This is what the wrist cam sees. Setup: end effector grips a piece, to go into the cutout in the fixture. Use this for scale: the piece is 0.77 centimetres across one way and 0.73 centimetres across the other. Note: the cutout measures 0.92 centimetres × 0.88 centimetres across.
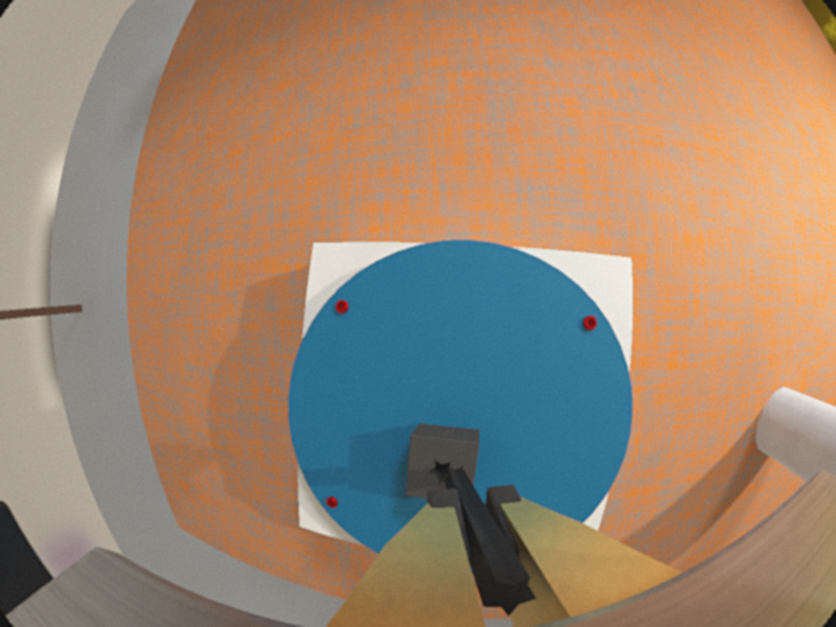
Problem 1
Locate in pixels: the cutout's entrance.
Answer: (441, 471)
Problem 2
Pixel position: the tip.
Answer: (454, 475)
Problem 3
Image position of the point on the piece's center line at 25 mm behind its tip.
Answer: (465, 499)
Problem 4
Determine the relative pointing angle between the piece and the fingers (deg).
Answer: 15
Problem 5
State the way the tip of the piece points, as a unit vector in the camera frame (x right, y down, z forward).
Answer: [0.00, 0.24, 0.97]
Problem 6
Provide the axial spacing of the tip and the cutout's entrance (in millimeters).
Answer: 3
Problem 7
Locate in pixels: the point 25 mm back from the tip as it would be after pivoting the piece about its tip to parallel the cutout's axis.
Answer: (447, 511)
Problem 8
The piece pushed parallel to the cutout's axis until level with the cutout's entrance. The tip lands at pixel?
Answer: (455, 472)
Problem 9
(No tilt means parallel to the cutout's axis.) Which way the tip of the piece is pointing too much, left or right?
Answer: It points too much to the left.
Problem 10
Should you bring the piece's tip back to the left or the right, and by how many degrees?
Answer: The right, 9°
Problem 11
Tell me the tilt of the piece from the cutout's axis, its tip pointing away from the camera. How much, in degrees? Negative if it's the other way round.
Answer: 10
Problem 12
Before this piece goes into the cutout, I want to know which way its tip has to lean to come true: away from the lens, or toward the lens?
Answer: Toward the lens
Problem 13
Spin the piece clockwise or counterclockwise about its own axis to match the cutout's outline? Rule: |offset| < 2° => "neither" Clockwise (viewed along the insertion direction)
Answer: clockwise
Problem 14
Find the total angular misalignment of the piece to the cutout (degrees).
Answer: 14
